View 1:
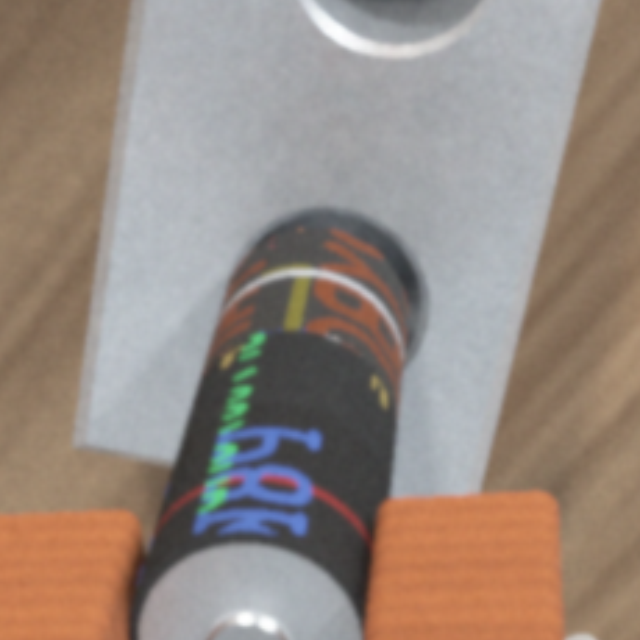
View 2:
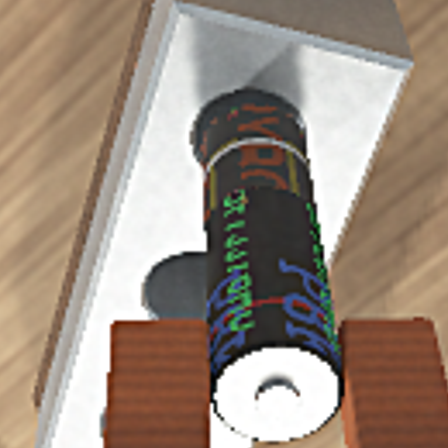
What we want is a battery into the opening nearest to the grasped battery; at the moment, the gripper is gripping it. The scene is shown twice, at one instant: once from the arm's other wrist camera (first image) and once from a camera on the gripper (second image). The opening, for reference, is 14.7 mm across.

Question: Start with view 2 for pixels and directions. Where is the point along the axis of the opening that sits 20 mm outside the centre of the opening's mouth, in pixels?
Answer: (255, 220)
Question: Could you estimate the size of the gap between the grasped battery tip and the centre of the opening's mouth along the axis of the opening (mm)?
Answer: 2.4 mm
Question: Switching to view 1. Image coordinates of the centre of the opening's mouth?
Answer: (327, 306)
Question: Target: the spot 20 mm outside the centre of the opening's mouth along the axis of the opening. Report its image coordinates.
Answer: (308, 411)
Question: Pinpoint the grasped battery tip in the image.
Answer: (315, 314)
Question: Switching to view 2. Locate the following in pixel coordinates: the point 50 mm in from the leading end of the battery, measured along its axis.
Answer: (277, 395)
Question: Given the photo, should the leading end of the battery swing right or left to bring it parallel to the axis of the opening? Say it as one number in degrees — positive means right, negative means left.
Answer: +0.3
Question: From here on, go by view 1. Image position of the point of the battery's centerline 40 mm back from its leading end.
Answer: (266, 561)
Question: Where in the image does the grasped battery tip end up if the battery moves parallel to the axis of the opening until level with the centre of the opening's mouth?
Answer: (317, 303)
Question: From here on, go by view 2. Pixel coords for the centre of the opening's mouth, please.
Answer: (248, 138)
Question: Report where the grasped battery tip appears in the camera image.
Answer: (254, 149)
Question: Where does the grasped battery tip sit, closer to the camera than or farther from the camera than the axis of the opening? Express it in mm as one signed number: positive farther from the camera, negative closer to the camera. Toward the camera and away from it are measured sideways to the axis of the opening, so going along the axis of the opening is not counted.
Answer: +0.4
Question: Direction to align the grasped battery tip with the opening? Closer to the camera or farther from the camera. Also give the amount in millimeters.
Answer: closer, 0.4 mm
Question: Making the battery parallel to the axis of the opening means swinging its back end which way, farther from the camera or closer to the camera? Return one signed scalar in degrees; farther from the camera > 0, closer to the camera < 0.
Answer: +0.3
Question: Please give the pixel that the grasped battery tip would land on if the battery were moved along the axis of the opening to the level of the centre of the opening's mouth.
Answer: (253, 140)
